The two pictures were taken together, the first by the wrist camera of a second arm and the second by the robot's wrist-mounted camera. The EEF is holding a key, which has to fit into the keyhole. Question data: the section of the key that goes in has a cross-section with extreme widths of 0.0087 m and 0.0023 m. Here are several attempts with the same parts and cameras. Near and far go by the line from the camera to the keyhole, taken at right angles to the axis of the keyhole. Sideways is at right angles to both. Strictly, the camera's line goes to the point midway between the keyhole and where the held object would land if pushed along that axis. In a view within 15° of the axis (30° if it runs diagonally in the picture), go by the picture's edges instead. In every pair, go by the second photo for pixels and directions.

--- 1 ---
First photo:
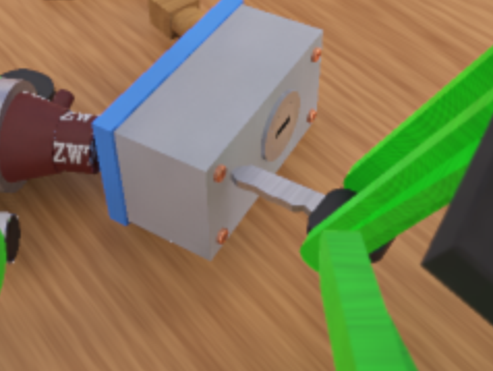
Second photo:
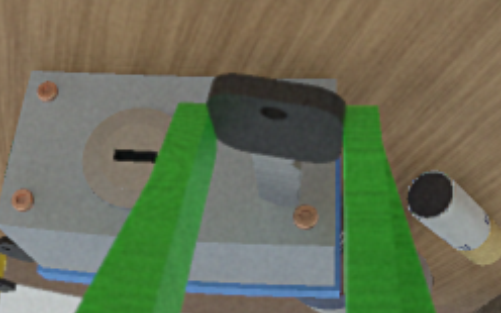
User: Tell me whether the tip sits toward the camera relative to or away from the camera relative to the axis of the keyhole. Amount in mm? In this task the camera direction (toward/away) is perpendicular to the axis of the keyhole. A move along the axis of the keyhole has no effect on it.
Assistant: toward, 20 mm
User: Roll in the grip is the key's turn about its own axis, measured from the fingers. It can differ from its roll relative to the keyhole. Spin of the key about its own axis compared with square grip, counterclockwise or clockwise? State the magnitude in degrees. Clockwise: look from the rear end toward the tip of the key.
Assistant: clockwise, 8°
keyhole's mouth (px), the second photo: x=135, y=156

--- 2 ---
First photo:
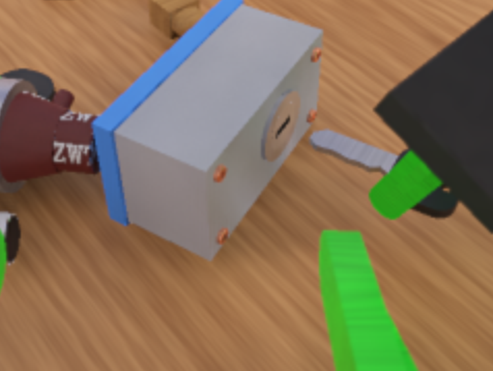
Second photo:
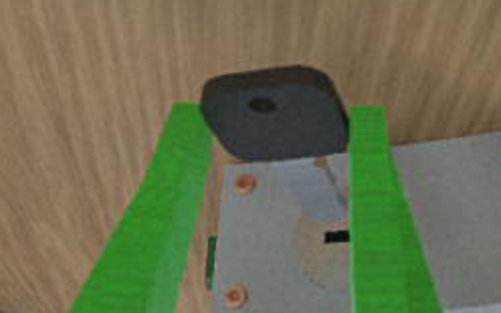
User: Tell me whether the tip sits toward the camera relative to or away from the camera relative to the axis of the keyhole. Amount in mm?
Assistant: 0 mm
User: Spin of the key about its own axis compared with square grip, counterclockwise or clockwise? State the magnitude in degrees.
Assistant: 0°
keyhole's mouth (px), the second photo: x=347, y=235

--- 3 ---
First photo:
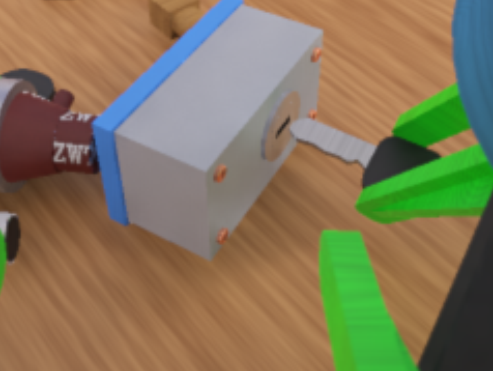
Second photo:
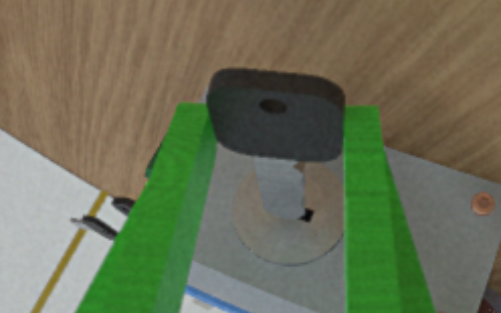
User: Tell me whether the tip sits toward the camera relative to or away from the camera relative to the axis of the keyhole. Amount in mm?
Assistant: toward, 2 mm
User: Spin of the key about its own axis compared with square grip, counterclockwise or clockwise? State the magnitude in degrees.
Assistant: clockwise, 6°
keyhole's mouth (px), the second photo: x=290, y=208
